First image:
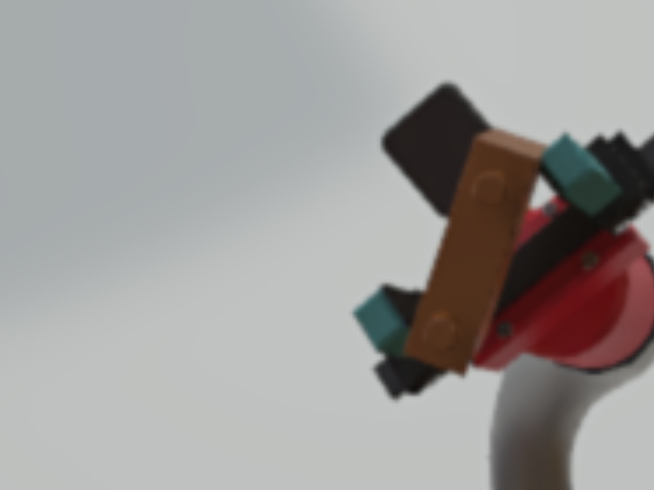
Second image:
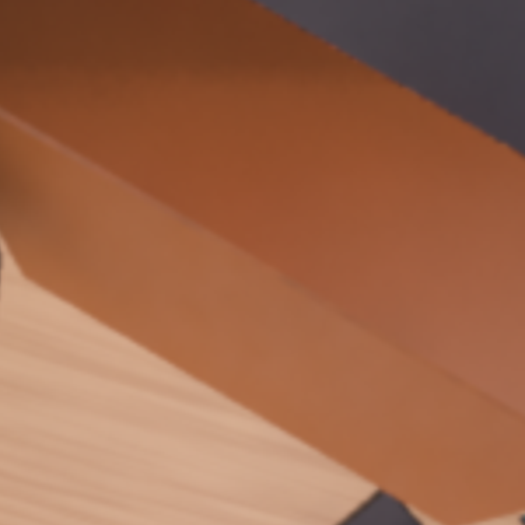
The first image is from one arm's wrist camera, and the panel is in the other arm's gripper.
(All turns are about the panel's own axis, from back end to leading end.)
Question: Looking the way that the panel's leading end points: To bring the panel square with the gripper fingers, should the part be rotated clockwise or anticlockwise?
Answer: Anticlockwise
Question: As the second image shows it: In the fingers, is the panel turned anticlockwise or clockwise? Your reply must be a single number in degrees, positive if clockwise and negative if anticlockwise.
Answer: 31
